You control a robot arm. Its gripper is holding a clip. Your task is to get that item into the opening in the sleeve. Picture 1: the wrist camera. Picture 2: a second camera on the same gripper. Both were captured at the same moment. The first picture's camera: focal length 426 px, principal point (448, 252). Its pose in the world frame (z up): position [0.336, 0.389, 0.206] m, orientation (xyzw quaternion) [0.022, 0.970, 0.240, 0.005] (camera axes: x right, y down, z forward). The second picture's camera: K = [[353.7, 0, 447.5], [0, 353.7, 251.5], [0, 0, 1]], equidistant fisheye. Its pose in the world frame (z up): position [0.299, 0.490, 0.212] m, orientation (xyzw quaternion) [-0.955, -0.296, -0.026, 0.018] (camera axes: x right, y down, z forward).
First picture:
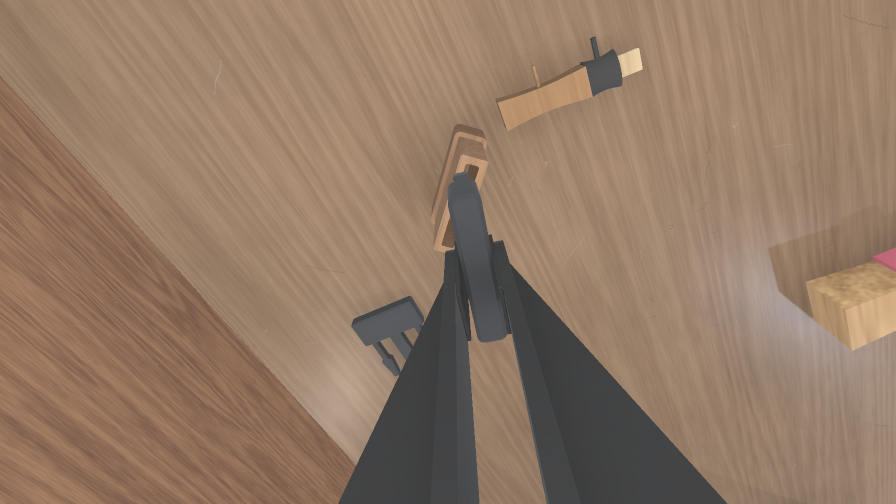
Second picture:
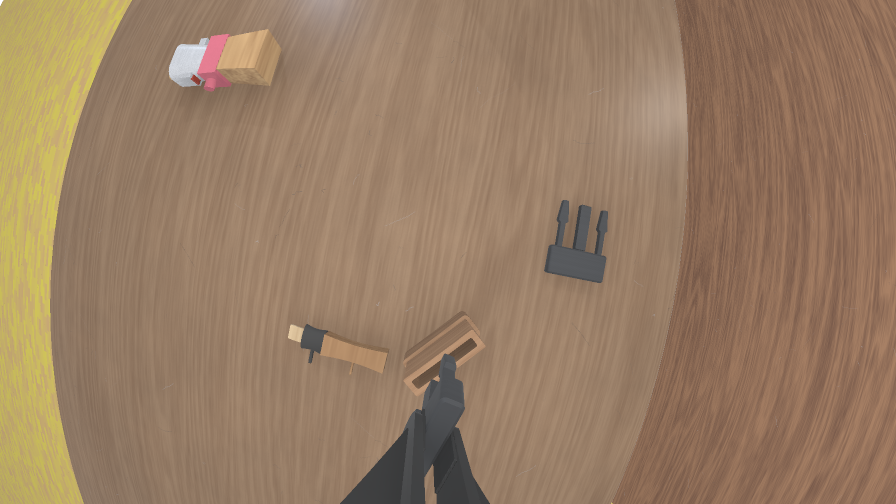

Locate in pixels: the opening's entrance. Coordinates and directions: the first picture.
(459, 207)

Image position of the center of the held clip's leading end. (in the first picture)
(469, 218)

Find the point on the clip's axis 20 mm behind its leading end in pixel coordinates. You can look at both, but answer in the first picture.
(473, 237)

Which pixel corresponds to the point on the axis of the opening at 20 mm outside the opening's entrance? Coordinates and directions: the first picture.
(460, 228)

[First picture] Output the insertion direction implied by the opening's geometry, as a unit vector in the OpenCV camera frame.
[0.00, -0.47, 0.88]

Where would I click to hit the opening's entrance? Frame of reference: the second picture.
(444, 364)

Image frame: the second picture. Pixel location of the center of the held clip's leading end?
(433, 387)

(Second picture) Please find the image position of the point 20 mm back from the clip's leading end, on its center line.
(430, 410)

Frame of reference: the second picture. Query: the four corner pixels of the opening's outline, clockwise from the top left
(411, 381), (471, 337), (477, 345), (417, 389)

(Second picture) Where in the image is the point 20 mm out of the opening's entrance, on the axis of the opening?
(446, 377)

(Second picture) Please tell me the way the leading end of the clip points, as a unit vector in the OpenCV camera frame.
[0.01, -0.07, 1.00]

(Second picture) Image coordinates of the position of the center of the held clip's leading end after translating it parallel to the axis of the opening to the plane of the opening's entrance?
(432, 369)

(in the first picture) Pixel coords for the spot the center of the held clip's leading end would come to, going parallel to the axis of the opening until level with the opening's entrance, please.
(466, 194)

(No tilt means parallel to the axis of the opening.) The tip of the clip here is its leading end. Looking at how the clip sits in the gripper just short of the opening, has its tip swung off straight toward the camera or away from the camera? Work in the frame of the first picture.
Its tip has swung 6° away from the camera.

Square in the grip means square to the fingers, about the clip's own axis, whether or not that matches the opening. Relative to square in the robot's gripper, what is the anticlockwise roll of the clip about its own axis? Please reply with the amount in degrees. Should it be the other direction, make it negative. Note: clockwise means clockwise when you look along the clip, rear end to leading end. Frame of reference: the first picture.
0

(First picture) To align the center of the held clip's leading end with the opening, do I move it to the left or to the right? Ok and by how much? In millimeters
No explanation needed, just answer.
3.4 mm left

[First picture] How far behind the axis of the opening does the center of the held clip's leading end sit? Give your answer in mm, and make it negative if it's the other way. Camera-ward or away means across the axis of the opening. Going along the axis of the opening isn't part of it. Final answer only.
-5.5

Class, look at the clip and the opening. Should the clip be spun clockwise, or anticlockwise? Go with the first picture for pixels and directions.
clockwise

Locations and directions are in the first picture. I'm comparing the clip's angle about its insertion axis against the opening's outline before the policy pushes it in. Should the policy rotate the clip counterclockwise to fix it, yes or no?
No.
